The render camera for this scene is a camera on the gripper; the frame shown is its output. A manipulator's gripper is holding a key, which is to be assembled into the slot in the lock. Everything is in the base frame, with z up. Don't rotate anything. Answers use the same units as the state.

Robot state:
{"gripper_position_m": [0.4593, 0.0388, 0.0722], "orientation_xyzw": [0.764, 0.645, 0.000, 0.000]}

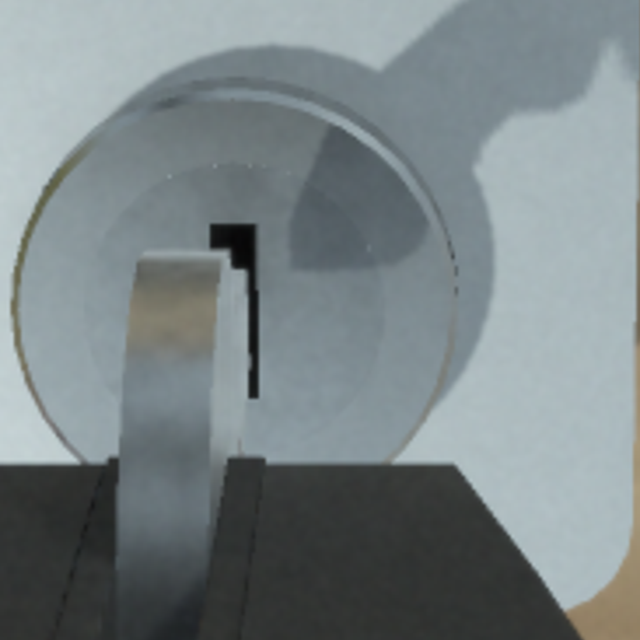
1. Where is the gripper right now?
[0.4593, 0.0388, 0.0722]
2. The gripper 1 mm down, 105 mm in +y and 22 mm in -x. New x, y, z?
[0.4373, 0.1438, 0.0712]
